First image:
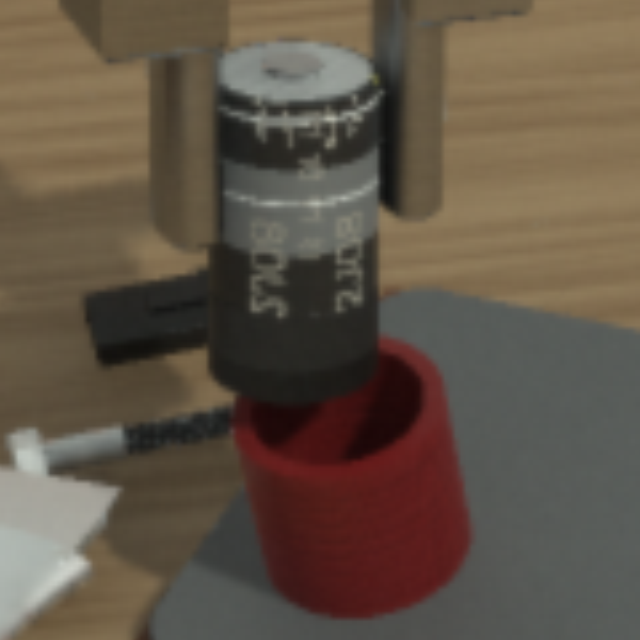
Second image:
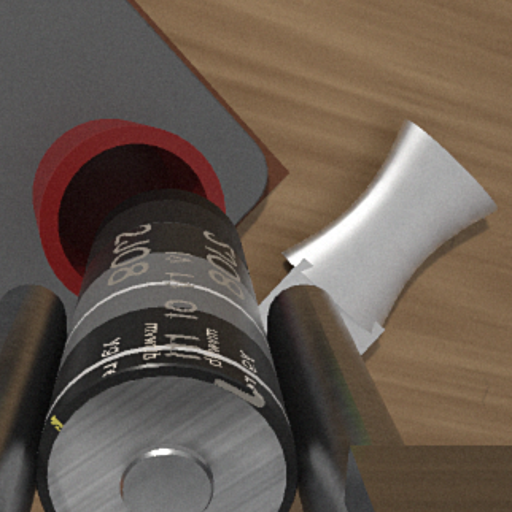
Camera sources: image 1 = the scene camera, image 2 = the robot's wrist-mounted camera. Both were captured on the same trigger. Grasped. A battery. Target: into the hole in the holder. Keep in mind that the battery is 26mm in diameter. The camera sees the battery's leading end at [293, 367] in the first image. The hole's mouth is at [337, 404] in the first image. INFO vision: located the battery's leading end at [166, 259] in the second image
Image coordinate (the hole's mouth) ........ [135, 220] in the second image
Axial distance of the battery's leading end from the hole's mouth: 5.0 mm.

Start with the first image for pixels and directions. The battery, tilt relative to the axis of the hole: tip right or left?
Left

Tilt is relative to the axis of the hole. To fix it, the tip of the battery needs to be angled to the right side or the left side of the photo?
It needs to be angled to the right side.

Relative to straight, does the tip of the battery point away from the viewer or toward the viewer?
toward

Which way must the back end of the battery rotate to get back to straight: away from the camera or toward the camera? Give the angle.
Toward the camera, 13°

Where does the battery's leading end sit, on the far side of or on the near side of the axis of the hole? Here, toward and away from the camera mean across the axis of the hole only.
Far side

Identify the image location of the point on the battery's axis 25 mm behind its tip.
[293, 221]

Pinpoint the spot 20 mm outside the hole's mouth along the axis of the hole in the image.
[316, 308]

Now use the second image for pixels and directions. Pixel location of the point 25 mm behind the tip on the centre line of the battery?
[166, 339]

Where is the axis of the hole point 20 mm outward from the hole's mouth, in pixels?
[161, 246]

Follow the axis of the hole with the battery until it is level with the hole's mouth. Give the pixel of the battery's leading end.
[160, 252]

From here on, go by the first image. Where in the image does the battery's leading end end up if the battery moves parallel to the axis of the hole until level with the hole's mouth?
[298, 391]

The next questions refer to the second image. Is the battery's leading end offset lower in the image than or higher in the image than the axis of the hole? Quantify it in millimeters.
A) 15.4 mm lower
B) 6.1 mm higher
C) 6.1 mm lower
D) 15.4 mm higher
C

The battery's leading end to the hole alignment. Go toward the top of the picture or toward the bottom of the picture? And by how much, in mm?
6.1 mm up

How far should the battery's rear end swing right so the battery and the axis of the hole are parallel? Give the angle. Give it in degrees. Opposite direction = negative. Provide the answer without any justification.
13

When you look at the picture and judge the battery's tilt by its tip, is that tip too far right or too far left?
The tip is too far right.
